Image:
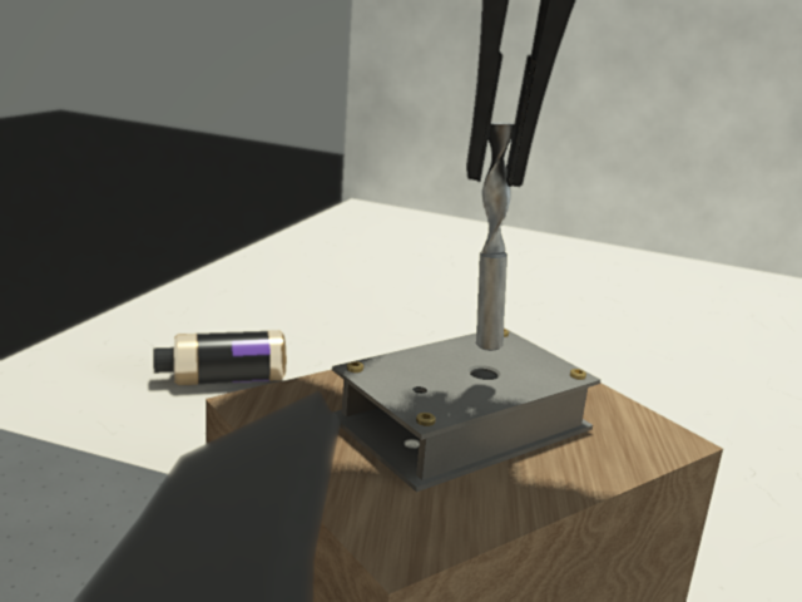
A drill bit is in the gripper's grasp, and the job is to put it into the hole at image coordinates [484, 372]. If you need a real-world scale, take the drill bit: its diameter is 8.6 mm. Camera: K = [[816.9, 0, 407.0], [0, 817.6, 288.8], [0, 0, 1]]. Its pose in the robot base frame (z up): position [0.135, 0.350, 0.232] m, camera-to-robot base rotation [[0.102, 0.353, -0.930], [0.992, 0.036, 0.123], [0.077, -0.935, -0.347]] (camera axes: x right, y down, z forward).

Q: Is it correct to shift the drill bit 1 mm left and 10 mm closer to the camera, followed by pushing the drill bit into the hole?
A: Not yet. That move goes the wrong way. Tilt the drill bit's upper end 4° right, pivoting on its lower end. Shift the drill bit 1 mm left and 10 mm farther from the camera. Then guide it straight in.
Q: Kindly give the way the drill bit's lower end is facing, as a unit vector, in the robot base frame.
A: [0.01, 0.07, -1.00]
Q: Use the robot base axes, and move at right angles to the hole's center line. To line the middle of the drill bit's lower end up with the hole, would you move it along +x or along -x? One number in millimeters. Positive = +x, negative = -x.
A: -10
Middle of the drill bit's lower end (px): [489, 346]
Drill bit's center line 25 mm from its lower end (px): [492, 271]
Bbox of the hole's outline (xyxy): [470, 366, 498, 379]
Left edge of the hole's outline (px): [470, 370]
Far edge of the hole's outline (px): [485, 366]
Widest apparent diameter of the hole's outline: 29 px
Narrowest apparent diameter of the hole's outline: 12 px
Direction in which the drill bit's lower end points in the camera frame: [-0.01, 0.94, 0.34]
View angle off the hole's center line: 64°
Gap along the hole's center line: 14 mm
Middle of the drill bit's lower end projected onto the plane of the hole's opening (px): [484, 386]
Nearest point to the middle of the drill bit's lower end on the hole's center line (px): [489, 334]
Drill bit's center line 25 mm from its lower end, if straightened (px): [498, 271]
